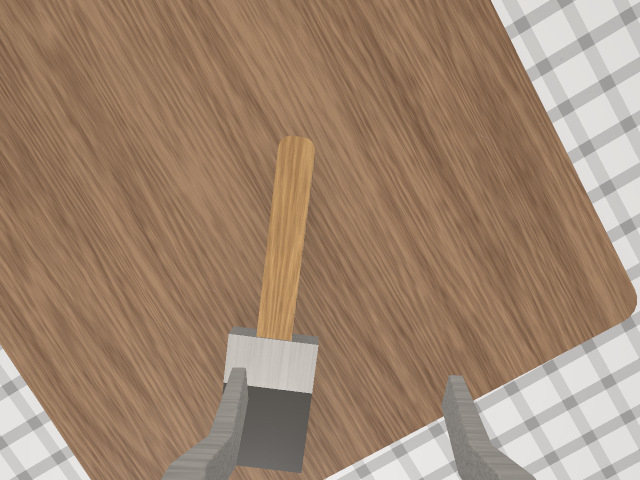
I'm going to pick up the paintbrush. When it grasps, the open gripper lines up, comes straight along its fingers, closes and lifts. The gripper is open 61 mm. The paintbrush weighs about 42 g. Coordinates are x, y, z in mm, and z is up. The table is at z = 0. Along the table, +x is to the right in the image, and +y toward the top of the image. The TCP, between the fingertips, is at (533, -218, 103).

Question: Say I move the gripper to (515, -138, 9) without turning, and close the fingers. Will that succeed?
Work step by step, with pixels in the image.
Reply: Open fingertips: (237, 147) and (361, 152)
Their height above the table: 9 mm
Way in: clear.
The fingers overlap it by 6 mm from their tips.
Width at the pads: 18 mm
Once gripped, the pads press on it head-on.
Weight: about 42 g
Center of mass: (274, 337)
The pads can hold that.
Answer: Yes.
